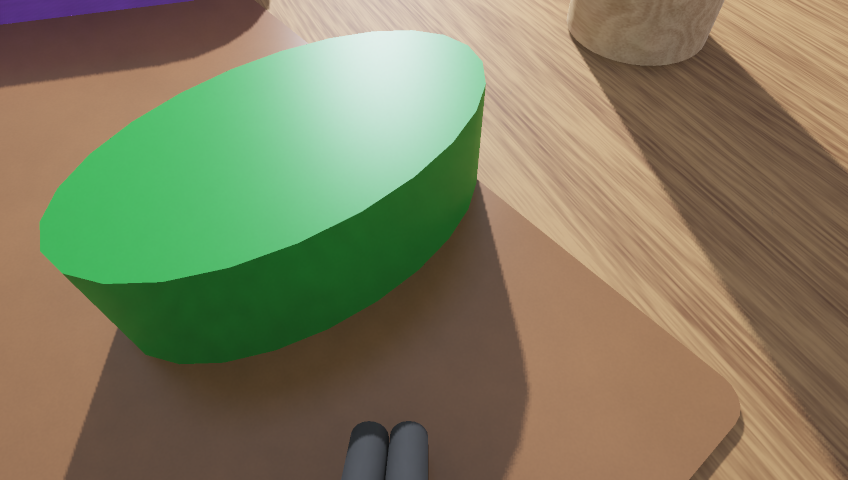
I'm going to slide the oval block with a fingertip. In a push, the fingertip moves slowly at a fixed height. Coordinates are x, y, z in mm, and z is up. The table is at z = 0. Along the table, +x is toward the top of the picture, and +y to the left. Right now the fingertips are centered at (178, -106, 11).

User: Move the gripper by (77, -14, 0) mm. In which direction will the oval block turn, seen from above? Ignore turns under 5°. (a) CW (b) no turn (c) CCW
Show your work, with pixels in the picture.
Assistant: The push goes from (390, 437) to (441, 197).
In the picture, it goes mostly up.
The center of mass is at (304, 185). Projected to the push's height, it's at (310, 208).
The push's line passes right of the center of mass.
Pushing up, right of the center of mass, turns it counterclockwise.
Answer: c

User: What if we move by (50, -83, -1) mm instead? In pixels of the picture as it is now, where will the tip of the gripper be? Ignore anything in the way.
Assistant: (672, 265)
